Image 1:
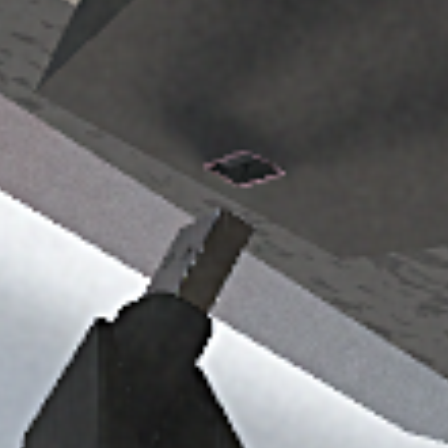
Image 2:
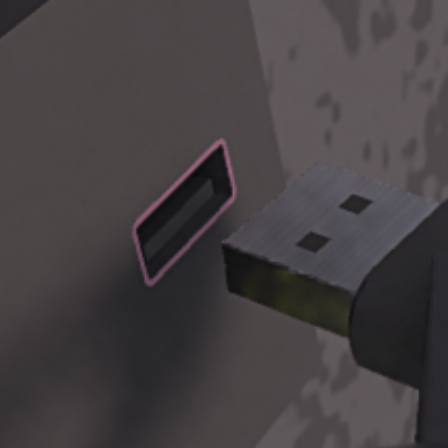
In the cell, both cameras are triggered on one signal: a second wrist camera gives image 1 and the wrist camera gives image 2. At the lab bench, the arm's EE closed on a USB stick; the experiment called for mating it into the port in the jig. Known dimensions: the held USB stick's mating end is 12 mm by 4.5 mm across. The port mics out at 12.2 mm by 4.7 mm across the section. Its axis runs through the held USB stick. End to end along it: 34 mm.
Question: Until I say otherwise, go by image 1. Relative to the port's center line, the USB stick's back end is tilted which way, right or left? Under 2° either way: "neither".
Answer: Left

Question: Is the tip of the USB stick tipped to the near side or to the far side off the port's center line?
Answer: Far side

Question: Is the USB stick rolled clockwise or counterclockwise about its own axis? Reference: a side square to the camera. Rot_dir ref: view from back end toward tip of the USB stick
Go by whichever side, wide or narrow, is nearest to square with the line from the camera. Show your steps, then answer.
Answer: Across its tip, its midline runs from (201, 216) to (232, 238)
Square to the camera, that would run from (199, 218) to (234, 237)
So it's rolled about 16° clockwise
So: Clockwise

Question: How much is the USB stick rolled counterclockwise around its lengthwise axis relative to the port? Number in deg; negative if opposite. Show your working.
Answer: Across its tip, its midline runs from (201, 216) to (232, 238)
Matched to the port, that would run from (201, 216) to (232, 238)
So it's rolled about 0°
So: 0
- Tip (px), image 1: (217, 227)
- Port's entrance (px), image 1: (243, 169)
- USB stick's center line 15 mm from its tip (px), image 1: (155, 337)
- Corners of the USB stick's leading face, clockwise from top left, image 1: (180, 226), (223, 205), (256, 228), (210, 247)
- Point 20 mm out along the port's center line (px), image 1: (171, 325)
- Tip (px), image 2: (272, 224)
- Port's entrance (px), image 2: (185, 210)
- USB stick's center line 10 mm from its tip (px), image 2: (386, 267)
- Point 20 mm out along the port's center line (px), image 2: (424, 250)
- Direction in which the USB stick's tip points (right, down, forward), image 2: [-0.84, -0.34, 0.42]
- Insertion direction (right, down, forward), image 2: [-0.89, -0.18, 0.42]
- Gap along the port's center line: 7.6 mm
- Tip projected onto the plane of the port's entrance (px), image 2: (185, 210)
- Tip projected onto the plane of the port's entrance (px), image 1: (243, 169)
